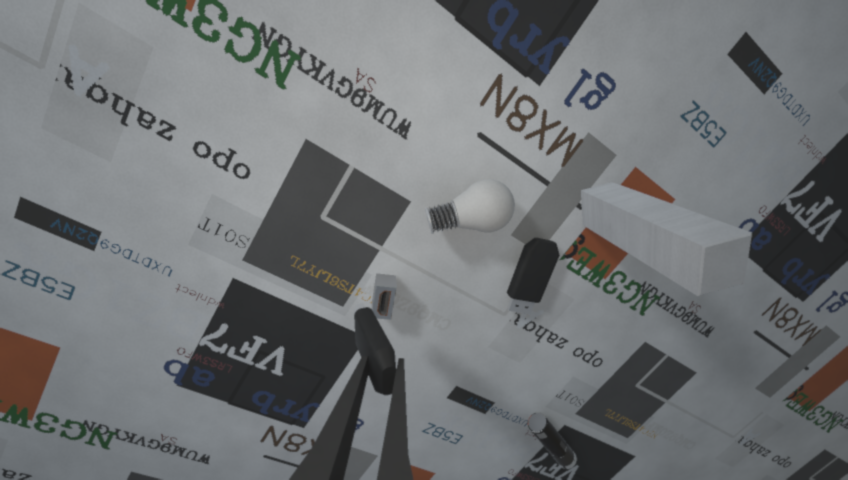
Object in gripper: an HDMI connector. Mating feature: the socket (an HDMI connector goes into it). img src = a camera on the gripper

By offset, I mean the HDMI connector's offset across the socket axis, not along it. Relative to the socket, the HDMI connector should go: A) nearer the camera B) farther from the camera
B
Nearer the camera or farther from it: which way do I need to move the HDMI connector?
Farther from it.
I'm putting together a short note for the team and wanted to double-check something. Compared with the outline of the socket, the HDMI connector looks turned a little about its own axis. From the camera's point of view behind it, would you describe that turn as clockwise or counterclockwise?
Counterclockwise
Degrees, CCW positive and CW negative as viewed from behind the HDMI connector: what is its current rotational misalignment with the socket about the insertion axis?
9°
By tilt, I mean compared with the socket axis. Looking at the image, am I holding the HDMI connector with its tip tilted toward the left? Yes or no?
Yes
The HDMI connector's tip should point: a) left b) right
b
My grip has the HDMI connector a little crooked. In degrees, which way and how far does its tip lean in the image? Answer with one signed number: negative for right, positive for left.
17°
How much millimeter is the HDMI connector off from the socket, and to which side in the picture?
12.1 mm to the left
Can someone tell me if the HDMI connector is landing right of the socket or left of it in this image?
It's landing left of it.
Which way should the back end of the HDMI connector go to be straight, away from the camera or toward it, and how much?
Away from the camera, 2 degrees.
